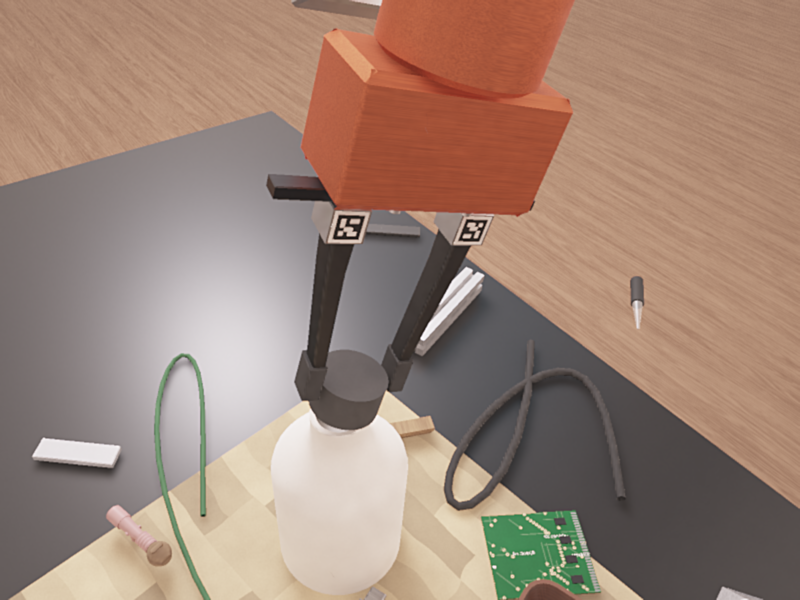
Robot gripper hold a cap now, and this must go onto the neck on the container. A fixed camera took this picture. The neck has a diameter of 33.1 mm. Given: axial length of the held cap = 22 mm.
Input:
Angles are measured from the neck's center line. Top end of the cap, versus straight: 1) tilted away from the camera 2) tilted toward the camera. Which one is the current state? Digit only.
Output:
1
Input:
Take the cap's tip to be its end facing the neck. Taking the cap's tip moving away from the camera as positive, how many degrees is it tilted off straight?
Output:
-5.3°
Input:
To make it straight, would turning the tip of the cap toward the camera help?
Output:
No
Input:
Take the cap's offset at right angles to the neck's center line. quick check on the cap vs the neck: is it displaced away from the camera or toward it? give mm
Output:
toward the camera, 2.6 mm
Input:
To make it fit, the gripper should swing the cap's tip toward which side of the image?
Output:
Right
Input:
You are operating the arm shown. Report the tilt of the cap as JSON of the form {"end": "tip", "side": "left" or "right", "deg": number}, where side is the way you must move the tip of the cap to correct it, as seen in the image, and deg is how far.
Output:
{"end": "tip", "side": "right", "deg": 13.3}
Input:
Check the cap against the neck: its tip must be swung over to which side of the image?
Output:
Right
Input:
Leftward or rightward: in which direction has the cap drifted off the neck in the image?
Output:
Rightward
